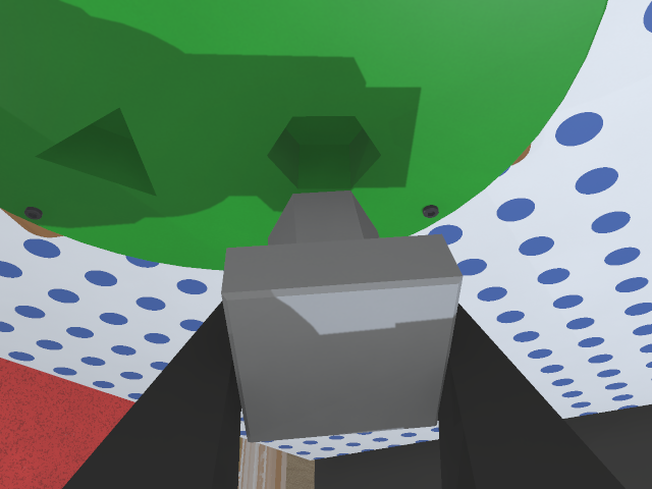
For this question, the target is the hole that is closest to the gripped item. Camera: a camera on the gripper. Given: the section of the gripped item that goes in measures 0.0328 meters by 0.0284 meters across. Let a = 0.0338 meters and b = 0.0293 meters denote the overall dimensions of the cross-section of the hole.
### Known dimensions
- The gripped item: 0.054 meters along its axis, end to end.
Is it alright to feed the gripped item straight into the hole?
No. Swing the gripped item's tail end 5° left and 20° farther from the camera, pivoting on its tip. Move the gripped item 14.3 mm closer to the camera. Then slide it straight in.

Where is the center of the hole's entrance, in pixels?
(324, 155)

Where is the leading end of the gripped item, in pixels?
(323, 234)

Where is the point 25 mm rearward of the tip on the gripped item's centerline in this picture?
(331, 286)

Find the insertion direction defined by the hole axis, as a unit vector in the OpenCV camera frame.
[0.00, -0.83, 0.56]

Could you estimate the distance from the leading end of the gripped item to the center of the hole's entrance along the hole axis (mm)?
18.3

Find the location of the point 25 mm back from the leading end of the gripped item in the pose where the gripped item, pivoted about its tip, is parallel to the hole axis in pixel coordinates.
(323, 308)

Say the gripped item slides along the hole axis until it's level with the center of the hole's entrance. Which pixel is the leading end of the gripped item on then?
(323, 188)
